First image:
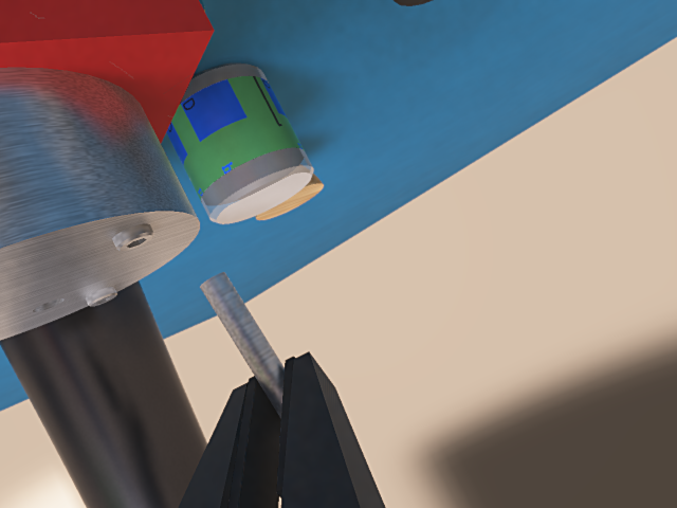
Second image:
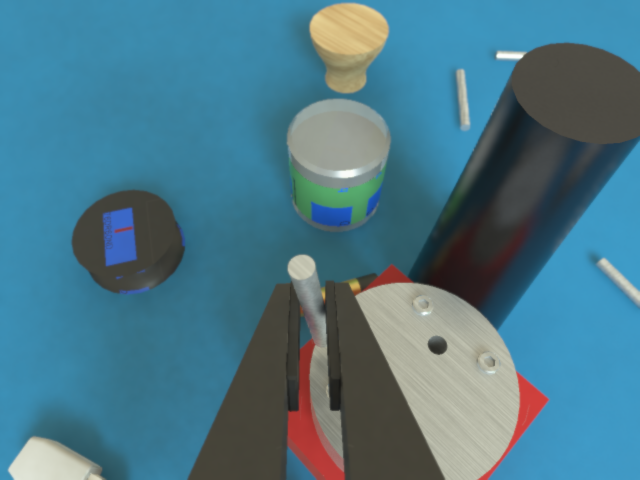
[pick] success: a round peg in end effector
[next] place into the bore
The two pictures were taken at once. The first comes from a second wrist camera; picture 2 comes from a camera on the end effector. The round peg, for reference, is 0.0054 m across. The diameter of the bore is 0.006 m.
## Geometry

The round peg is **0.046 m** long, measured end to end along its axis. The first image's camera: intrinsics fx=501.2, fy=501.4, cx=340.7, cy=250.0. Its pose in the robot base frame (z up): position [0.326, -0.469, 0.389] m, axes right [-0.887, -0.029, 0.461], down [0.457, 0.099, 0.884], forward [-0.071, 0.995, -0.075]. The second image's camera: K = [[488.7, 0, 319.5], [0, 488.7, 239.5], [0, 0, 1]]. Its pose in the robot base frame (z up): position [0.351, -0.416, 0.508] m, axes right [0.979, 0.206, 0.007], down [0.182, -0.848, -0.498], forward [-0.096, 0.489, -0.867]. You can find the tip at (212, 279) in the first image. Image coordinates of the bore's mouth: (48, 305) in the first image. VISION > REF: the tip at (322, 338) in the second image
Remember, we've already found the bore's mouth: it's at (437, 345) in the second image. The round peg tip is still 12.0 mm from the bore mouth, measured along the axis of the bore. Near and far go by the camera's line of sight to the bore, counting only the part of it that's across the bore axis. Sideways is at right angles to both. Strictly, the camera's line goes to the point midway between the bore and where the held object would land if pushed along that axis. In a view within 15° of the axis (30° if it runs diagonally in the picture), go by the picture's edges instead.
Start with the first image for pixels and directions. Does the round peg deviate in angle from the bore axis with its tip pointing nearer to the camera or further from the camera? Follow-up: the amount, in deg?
3.9° further
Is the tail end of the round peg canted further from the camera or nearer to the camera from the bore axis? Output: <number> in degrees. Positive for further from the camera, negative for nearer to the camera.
-3.9
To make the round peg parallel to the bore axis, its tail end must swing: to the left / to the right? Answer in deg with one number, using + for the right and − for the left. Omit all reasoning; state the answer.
-4.6
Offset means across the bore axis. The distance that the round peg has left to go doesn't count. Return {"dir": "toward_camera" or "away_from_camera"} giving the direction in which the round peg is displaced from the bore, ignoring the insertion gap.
{"dir": "toward_camera"}
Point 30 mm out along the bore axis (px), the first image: (111, 438)
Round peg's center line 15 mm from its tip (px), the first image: (254, 346)
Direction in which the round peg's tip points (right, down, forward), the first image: [-0.55, -0.83, 0.11]
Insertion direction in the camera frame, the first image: [-0.46, -0.88, 0.07]
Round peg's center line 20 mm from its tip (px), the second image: (315, 312)
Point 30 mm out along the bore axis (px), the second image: (463, 307)
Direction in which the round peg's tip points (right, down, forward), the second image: [0.10, 0.48, 0.87]
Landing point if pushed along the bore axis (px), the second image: (322, 351)
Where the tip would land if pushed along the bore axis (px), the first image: (185, 224)
